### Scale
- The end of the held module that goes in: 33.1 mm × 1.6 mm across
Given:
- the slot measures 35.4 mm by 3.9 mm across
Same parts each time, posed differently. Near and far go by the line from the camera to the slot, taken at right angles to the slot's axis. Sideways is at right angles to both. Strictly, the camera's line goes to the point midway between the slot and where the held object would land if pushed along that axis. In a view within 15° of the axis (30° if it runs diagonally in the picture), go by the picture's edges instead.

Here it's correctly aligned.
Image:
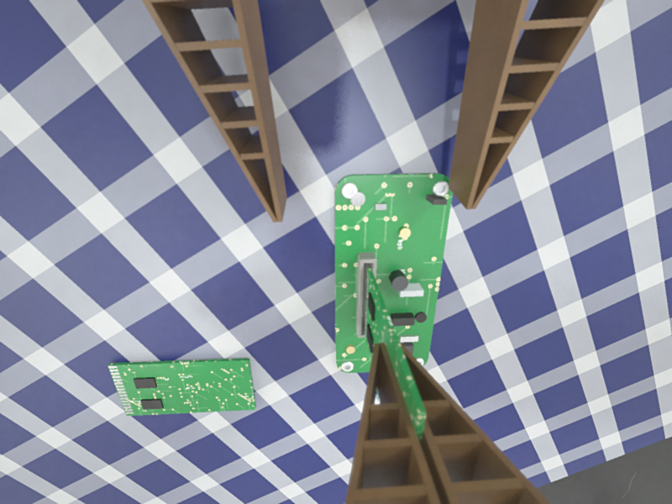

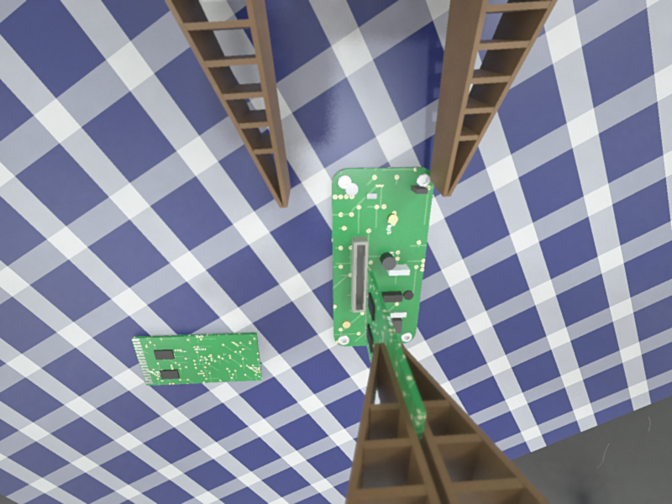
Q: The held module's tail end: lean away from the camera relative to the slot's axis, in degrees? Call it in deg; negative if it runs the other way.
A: 0
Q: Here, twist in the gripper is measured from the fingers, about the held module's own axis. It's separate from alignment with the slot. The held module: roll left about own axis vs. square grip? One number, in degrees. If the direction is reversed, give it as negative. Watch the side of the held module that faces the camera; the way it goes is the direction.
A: 0
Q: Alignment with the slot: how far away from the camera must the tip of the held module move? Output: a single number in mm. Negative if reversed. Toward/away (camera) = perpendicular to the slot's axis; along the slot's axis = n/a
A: 0.4
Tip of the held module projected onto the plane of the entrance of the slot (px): [360, 278]
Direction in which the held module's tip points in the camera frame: [-0.06, -0.39, 0.92]

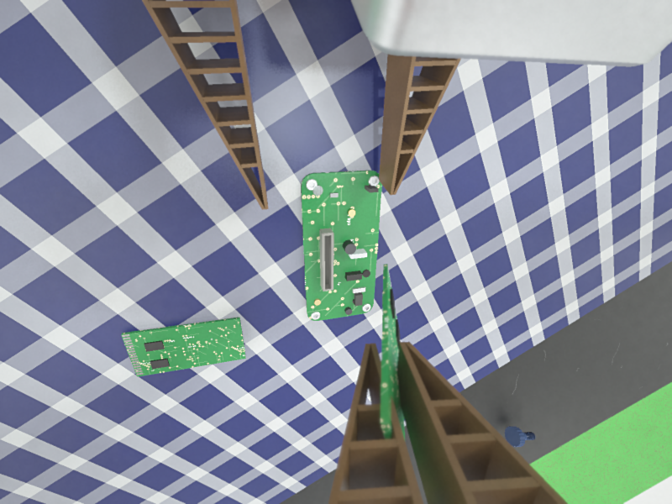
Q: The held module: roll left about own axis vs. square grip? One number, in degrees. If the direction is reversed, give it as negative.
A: 13
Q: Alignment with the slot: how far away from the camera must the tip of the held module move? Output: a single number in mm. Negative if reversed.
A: 4.6
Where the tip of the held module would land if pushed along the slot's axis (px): [350, 242]
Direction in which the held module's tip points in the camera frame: [0.15, -0.46, 0.88]

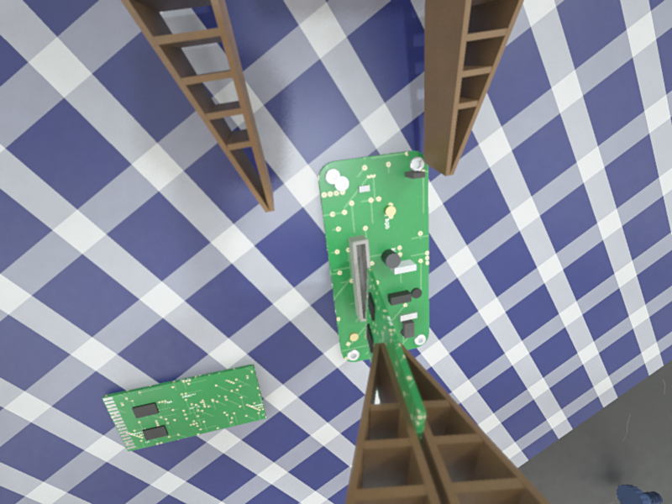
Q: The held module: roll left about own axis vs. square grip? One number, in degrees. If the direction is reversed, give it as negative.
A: 0
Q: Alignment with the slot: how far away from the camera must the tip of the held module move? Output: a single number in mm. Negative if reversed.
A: -5.1
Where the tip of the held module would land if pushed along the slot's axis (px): [363, 295]
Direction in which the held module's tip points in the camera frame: [-0.06, -0.39, 0.92]

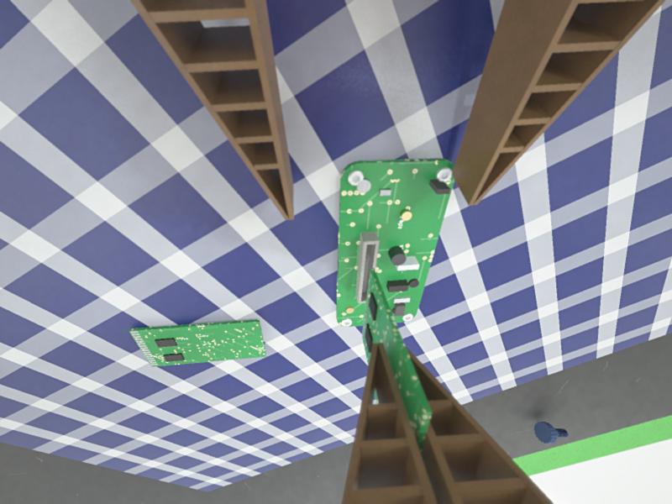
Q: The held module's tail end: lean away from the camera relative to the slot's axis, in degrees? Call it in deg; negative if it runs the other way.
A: -16
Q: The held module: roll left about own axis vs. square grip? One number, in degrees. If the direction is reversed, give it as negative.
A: -4
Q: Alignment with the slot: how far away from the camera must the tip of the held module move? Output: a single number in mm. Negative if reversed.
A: 1.3
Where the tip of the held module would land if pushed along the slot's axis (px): [360, 275]
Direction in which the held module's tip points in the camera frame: [-0.06, -0.39, 0.92]

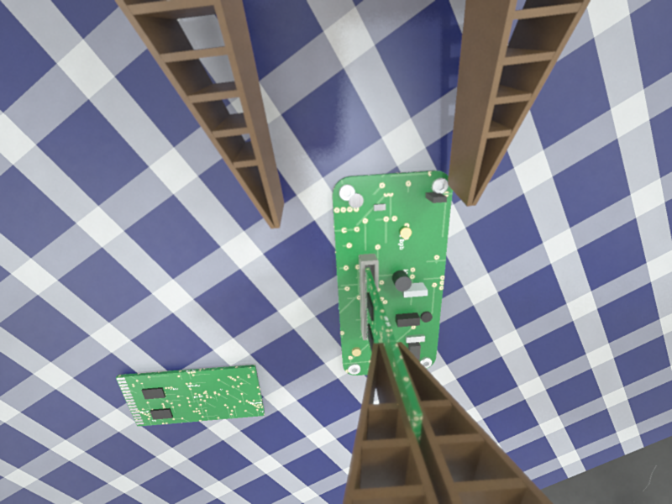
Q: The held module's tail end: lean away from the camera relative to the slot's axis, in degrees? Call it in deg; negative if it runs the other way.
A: 0
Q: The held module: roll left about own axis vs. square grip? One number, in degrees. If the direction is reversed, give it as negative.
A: 3
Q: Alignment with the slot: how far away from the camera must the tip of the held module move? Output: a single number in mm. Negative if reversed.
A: 0.4
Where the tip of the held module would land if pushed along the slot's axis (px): [367, 302]
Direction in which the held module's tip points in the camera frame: [-0.06, -0.40, 0.91]
